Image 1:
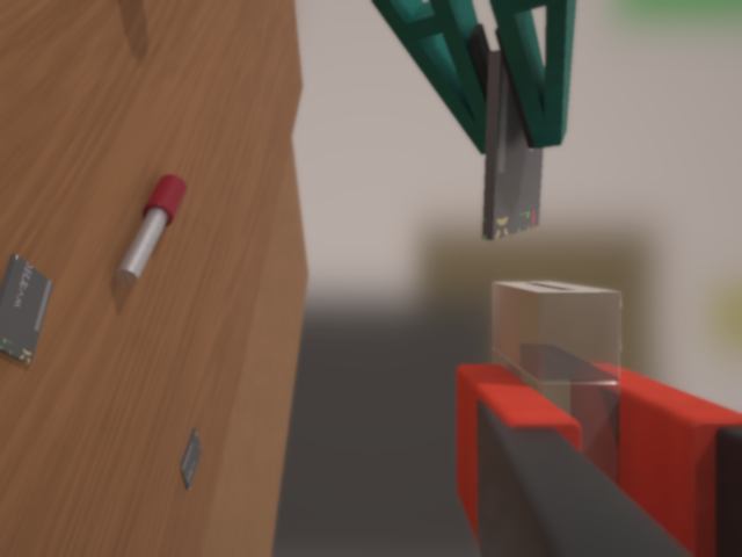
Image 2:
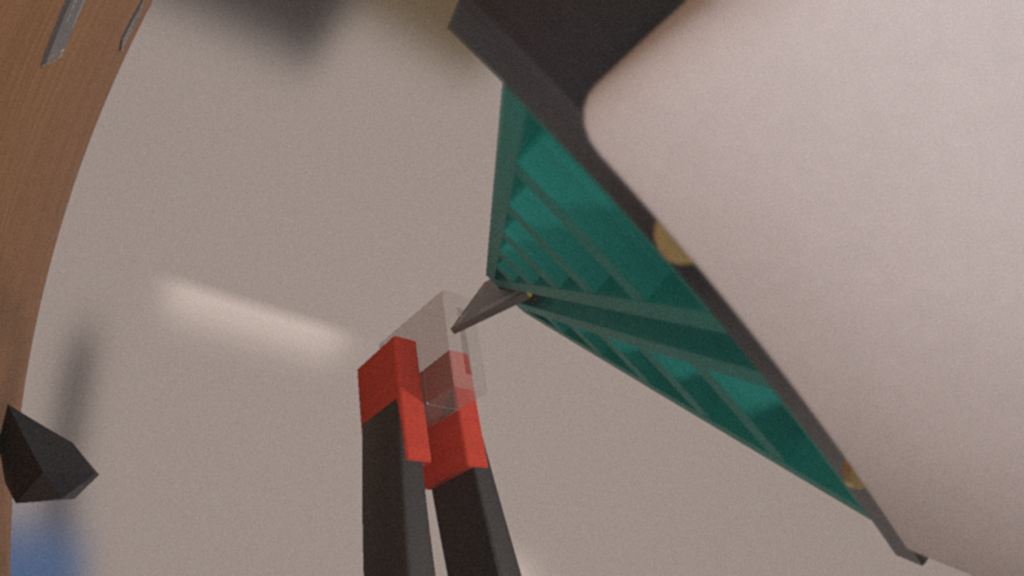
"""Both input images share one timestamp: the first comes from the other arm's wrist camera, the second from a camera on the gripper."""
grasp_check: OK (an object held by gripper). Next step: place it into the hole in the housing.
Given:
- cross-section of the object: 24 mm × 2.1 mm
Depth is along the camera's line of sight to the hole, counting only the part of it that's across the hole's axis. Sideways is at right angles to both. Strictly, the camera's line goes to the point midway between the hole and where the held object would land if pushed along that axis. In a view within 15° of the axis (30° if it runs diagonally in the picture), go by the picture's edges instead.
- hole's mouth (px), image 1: [546, 286]
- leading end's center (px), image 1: [512, 232]
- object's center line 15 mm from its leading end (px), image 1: [516, 154]
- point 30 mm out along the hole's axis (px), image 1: [547, 124]
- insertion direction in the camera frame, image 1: [0.01, 1.00, 0.04]
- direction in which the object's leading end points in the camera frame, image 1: [0.01, 0.98, 0.22]
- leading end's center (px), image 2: [469, 307]
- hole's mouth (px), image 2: [464, 340]
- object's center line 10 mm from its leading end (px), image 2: [491, 296]
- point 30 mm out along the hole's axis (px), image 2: [528, 293]
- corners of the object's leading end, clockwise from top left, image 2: [483, 282], [488, 287], [454, 334], [449, 329]
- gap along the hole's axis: 10 mm
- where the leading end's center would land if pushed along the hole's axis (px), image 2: [449, 322]
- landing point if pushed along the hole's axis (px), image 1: [512, 284]
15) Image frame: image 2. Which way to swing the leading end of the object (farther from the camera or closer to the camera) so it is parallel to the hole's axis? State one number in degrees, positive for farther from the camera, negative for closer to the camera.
-7
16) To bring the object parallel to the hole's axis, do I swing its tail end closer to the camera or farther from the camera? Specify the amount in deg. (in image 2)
7 deg farther
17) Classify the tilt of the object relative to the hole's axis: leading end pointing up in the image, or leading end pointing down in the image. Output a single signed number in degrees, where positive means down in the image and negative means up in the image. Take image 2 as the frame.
-8
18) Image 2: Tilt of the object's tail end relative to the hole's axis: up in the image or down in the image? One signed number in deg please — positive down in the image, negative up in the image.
+8
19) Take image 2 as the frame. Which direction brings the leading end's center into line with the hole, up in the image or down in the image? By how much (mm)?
7 mm down
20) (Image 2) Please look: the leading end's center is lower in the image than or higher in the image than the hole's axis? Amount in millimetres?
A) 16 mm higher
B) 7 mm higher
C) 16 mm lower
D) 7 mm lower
B
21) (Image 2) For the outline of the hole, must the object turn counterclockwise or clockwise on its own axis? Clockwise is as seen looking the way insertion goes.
counterclockwise
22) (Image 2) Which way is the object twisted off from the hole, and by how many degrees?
Clockwise, 35°
